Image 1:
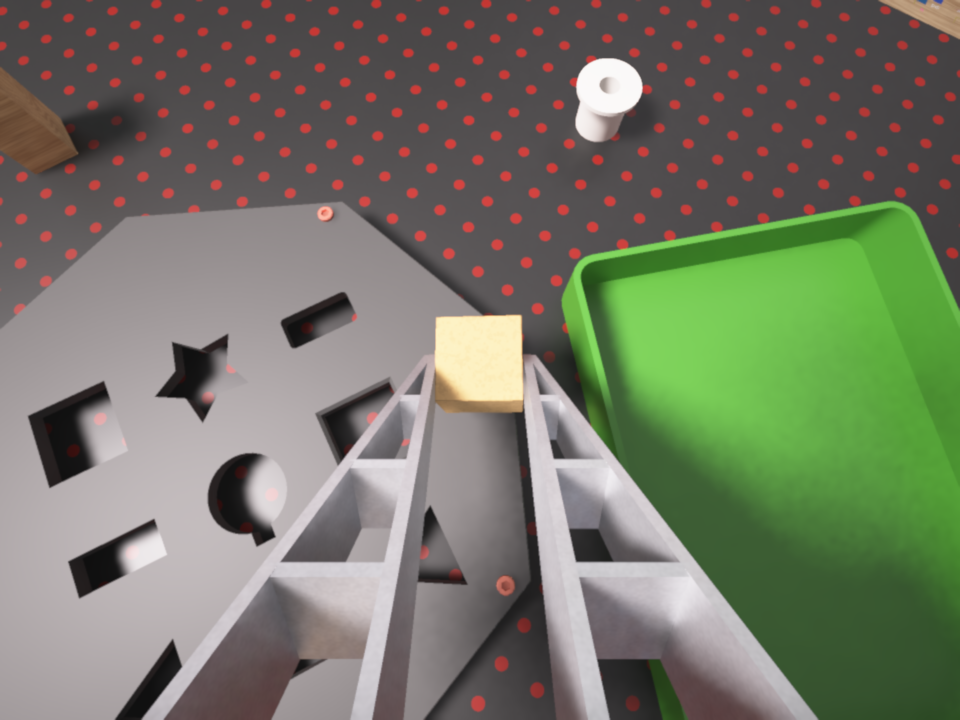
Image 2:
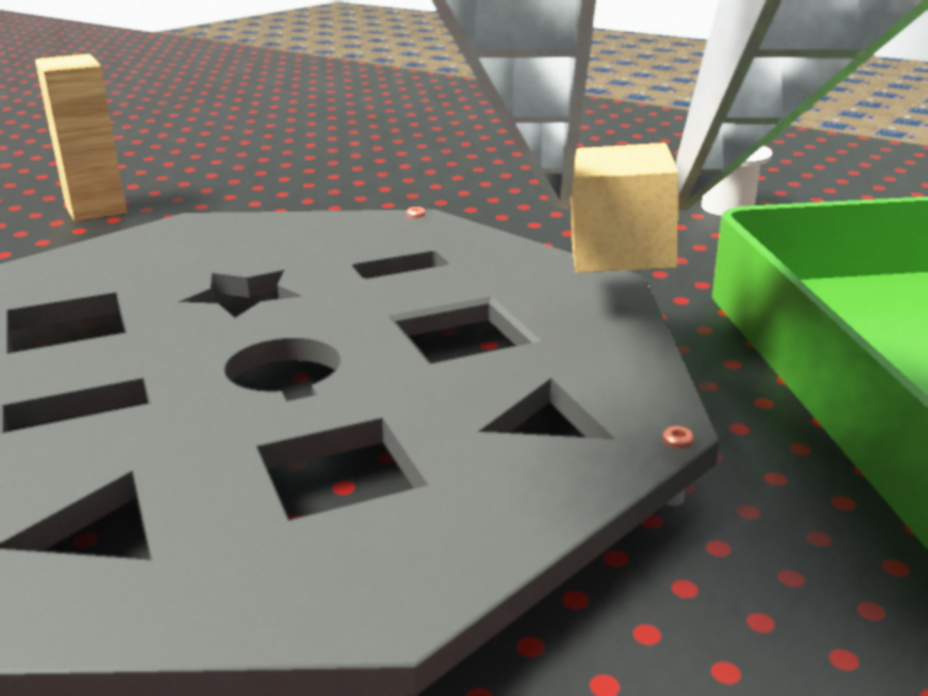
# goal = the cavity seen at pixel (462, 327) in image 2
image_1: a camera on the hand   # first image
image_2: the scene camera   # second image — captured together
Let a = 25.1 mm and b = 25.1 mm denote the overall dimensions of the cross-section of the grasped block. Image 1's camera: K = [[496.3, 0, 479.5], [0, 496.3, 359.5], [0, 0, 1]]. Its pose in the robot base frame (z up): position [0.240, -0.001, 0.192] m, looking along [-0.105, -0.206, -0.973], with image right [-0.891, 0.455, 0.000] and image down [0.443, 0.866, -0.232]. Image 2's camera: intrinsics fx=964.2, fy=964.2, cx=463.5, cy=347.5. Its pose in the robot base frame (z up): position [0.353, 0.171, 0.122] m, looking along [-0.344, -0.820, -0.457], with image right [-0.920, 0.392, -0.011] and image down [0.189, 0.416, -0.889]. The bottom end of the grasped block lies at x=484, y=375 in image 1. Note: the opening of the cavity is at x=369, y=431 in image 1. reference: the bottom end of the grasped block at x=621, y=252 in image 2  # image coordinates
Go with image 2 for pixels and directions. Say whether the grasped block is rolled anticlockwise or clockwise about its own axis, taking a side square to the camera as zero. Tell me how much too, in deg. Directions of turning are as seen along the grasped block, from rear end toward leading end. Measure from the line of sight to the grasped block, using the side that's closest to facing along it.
4° anticlockwise
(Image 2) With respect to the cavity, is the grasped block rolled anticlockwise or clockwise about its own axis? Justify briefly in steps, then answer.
Across its leading end, its midline runs from x=573, y=255 to x=670, y=250
Matched to the cavity, that would run from x=579, y=263 to x=662, y=242
So it's rolled about 27° clockwise
So: Clockwise
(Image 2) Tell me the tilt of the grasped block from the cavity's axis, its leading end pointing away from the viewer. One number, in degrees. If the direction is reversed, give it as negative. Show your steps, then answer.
If it were straight, the grasped block would be seen about 69° from end-on
It's seen about 69° from end-on
Its rear end leans 69 - 69 = 0°
So: 0
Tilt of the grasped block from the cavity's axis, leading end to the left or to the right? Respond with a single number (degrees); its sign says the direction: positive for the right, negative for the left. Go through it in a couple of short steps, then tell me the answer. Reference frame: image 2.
Leading end at x=621, y=252
20 mm back along its center line: x=621, y=178
If it were straight, that would be at x=626, y=178
The difference has a component of 5.7 px to the left
At about 4.01 px/mm, that's 5.7 / 4.01 = 1.4 mm
Its rear end leans asin(1.4 / 20) = 4° that way, so its leading end points to the right
So: 4
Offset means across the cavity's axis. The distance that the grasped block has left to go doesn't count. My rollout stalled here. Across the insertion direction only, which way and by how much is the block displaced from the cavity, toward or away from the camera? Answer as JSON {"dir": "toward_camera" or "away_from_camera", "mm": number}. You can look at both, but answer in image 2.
{"dir": "away_from_camera", "mm": 18.1}
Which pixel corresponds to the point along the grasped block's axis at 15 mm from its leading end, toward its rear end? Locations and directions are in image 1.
x=480, y=365
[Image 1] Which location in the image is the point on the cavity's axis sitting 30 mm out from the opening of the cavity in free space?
x=348, y=422
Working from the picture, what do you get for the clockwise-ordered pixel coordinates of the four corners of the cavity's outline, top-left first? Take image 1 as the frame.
x=319, y=414, x=388, y=380, x=420, y=448, x=350, y=484
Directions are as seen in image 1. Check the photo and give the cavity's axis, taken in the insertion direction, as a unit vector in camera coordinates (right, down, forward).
[0.00, 0.23, 0.97]
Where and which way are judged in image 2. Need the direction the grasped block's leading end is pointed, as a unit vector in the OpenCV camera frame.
[0.08, 0.89, 0.44]
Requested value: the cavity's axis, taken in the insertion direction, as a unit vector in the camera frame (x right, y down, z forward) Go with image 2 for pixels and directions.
[0.01, 0.89, 0.46]
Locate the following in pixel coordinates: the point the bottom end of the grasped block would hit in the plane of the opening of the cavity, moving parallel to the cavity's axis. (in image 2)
x=618, y=302
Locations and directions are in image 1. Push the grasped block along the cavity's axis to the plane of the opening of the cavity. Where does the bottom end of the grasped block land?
x=483, y=383
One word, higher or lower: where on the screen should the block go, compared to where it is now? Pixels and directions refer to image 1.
lower
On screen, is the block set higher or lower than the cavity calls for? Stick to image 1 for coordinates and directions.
higher
